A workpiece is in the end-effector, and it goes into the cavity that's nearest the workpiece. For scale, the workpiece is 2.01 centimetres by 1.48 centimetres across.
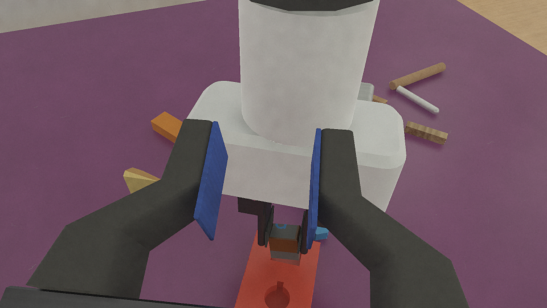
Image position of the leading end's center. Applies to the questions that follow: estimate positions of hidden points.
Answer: (286, 251)
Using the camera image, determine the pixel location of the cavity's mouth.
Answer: (286, 252)
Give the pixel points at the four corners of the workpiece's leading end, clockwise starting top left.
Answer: (276, 243), (300, 246), (298, 260), (272, 257)
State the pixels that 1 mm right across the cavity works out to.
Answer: 1.3
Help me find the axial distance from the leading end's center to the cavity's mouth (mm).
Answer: 14.1 mm
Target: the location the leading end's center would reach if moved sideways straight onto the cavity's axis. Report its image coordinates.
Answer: (287, 243)
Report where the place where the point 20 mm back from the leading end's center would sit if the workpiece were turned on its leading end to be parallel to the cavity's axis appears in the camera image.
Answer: (288, 237)
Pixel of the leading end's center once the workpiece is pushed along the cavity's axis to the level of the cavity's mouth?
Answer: (285, 260)
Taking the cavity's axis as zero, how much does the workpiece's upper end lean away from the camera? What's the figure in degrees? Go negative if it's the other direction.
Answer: +14
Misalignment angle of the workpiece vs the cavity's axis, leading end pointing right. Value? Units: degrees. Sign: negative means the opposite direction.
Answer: +8
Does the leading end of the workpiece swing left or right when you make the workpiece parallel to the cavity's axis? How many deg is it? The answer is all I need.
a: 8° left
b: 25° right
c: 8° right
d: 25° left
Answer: a
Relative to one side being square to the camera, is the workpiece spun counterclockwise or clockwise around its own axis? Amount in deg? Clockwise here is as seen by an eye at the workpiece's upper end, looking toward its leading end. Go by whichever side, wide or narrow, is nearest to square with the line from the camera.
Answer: clockwise, 15°
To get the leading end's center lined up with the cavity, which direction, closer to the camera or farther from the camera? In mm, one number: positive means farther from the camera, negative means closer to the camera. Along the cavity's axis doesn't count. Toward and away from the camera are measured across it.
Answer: +6.5
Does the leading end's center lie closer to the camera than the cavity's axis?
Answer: yes
